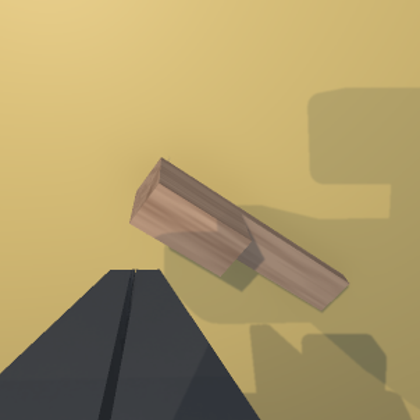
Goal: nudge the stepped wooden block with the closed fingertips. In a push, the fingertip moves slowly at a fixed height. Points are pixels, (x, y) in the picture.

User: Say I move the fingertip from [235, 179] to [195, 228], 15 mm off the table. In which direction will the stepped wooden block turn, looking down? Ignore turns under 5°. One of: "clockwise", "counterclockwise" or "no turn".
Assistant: counterclockwise
